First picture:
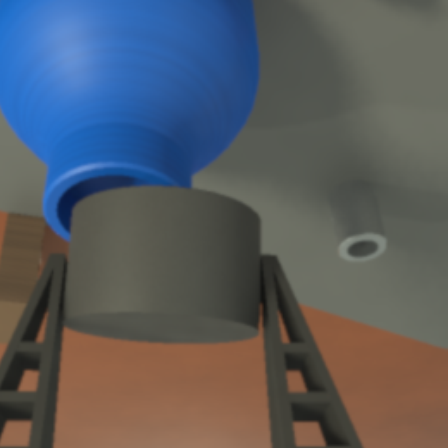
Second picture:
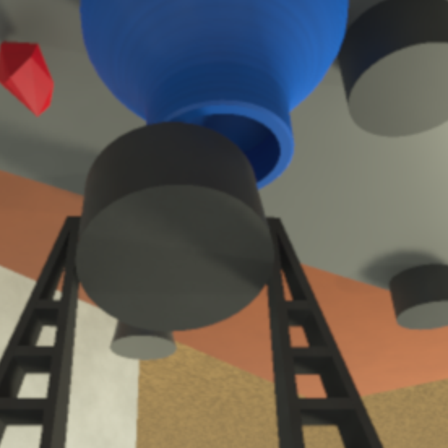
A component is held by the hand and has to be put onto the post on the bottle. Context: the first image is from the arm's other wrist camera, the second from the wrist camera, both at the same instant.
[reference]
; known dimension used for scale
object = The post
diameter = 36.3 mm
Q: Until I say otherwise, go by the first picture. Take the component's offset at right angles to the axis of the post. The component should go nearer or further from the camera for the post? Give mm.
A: Further, 7.9 mm.
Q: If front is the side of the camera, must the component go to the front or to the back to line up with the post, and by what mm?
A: To the back, 7.9 mm.
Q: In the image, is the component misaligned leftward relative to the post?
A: No
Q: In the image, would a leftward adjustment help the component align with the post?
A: Yes
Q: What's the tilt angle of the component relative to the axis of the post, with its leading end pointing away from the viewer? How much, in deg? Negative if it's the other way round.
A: -18
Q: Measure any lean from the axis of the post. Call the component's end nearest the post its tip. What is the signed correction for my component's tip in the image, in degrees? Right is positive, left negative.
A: -2°
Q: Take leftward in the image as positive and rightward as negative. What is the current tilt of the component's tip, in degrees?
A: -2°
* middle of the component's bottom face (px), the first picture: [166, 221]
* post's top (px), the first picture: [118, 215]
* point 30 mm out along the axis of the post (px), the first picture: [112, 326]
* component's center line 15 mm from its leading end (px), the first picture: [163, 285]
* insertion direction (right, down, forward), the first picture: [0.00, -0.85, 0.53]
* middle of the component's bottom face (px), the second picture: [170, 197]
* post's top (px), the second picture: [219, 156]
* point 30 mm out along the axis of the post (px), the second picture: [224, 264]
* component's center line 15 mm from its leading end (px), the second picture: [173, 236]
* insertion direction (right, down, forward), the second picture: [0.00, -0.85, 0.53]
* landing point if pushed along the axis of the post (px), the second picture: [171, 175]
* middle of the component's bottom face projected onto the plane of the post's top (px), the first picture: [166, 196]
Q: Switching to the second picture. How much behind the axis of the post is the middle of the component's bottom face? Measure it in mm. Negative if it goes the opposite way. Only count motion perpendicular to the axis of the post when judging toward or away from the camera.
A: 6.8
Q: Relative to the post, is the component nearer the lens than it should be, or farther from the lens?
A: Farther
